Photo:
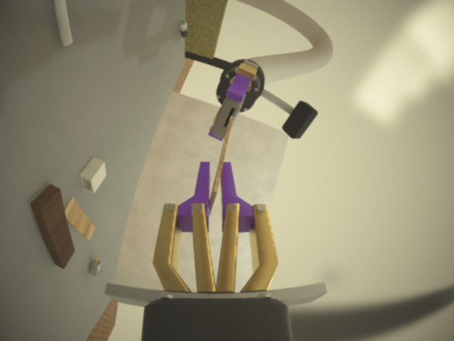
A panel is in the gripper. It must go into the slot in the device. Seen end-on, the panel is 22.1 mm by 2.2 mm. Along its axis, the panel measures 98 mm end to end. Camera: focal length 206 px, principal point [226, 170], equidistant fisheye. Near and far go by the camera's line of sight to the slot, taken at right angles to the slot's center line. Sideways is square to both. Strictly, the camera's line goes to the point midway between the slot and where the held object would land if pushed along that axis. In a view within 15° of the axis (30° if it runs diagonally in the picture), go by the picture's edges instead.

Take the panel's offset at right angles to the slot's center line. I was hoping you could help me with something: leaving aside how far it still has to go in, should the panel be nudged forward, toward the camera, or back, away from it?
forward
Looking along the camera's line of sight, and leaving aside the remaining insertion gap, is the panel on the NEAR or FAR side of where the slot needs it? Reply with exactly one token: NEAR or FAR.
FAR
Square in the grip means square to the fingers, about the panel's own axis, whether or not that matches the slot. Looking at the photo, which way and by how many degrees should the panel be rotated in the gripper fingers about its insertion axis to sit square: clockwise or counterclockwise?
counterclockwise, 12°
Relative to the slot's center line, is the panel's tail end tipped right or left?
Right
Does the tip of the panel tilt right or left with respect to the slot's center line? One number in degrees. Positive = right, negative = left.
-4
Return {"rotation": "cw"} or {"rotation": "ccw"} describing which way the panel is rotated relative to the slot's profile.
{"rotation": "ccw"}
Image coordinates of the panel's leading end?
[229, 126]
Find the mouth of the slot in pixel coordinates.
[228, 118]
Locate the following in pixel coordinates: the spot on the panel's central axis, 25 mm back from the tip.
[226, 139]
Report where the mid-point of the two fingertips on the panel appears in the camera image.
[215, 171]
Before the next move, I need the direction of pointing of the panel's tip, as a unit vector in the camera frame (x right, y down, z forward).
[0.11, -0.63, 0.77]
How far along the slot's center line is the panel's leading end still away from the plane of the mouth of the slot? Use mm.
10.2 mm
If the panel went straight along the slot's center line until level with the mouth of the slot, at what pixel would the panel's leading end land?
[230, 121]
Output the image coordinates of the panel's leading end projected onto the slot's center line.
[226, 122]
